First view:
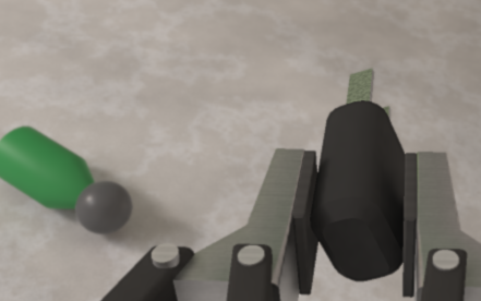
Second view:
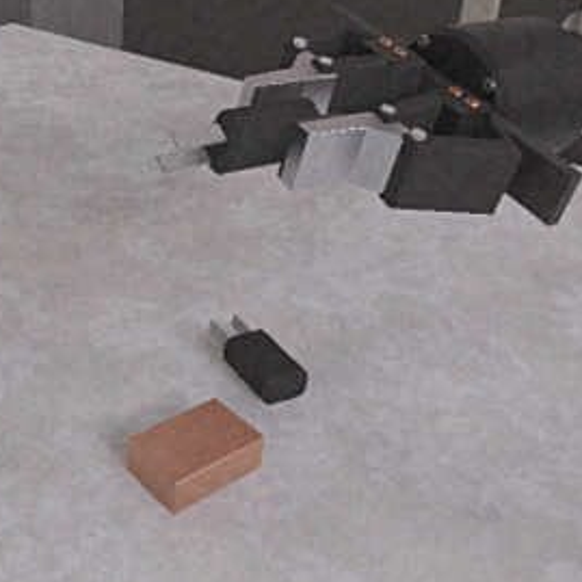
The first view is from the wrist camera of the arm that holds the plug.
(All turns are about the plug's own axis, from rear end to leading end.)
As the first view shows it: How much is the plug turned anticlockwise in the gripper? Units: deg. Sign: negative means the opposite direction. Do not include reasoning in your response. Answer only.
+20
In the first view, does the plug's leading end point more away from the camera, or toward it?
away
